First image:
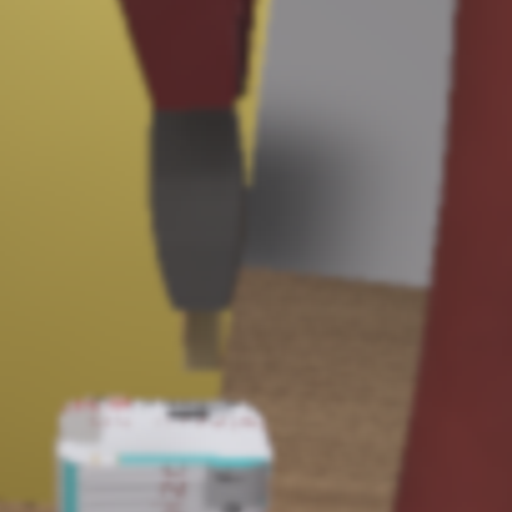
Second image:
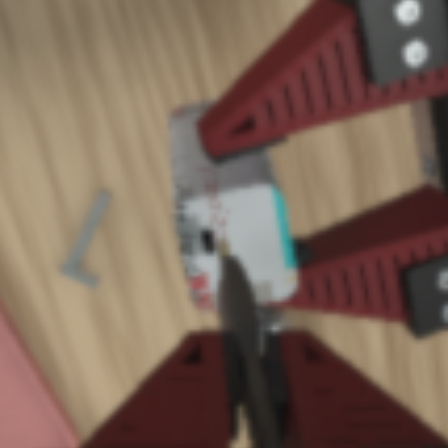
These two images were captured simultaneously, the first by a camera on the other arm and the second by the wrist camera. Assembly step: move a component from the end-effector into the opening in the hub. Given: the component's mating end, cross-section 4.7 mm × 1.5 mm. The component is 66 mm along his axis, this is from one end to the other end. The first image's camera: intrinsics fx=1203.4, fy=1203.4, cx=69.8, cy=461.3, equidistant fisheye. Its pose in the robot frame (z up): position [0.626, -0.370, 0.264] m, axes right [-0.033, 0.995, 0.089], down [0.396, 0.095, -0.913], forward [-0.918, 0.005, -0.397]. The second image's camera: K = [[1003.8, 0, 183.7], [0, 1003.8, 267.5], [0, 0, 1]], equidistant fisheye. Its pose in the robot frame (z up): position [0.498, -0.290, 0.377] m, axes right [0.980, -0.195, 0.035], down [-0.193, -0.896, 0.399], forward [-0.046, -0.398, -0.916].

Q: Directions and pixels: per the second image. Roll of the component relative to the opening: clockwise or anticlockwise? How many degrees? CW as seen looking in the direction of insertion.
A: Can't tell exactly from this view: somewhere between 20 deg clockwise and 17 deg anticlockwise. A closer look or another angle would help.
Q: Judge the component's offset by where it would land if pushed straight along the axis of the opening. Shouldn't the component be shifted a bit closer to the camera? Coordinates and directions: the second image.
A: No
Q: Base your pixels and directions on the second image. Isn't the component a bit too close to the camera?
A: Yes
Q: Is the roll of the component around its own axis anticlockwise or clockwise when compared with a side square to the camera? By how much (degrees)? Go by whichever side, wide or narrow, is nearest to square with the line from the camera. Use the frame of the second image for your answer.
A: Can't tell exactly from this view: probably between 40 deg clockwise and 2 deg anticlockwise. I'd look again from closer, or from another side.
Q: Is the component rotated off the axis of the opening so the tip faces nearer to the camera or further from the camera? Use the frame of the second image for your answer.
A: nearer
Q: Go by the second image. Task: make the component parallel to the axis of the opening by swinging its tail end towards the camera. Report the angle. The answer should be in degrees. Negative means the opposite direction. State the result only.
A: 4
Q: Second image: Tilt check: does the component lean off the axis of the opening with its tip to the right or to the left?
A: left
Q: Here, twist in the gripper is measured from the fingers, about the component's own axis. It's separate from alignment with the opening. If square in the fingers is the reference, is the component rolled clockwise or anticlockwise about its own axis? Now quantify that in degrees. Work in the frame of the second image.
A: Hard to tell from this view: somewhere between 17 deg clockwise and 20 deg anticlockwise. A closer look or another angle would help.
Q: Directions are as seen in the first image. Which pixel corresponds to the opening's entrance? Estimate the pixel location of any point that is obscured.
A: [188, 415]
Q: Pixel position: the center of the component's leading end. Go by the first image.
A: [203, 369]
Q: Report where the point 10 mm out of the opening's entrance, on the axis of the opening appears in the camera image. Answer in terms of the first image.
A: [191, 332]
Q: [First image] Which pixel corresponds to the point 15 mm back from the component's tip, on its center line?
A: [199, 240]
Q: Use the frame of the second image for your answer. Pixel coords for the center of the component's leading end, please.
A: [222, 249]
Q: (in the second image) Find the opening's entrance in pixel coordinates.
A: [208, 241]
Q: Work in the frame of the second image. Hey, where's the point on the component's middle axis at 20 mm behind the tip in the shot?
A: [237, 316]
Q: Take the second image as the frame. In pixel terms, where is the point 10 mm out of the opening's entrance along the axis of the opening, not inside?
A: [211, 268]
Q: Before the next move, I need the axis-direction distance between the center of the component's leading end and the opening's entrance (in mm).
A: 6 mm
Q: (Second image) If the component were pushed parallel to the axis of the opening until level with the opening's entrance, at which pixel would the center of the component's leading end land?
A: [220, 232]
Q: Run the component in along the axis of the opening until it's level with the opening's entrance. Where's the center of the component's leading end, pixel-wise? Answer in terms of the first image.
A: [200, 422]
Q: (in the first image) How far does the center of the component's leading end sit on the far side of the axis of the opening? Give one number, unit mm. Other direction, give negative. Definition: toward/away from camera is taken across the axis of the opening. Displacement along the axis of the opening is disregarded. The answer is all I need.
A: -2
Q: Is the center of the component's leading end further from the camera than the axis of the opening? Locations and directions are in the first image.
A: no
